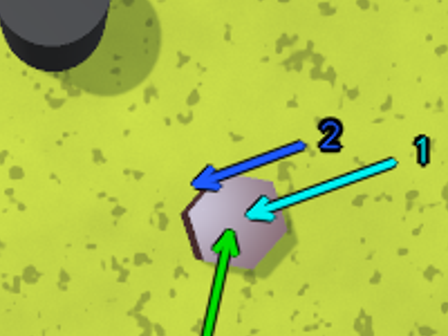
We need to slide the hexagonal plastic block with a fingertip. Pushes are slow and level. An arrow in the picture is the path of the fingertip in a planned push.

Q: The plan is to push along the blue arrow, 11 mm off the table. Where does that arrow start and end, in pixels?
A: From [301, 145] to [197, 183]

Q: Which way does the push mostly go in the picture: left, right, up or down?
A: left

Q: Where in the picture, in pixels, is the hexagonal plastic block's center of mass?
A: [232, 221]

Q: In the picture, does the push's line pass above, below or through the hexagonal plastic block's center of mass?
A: Above it

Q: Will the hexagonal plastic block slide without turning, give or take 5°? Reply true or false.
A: false
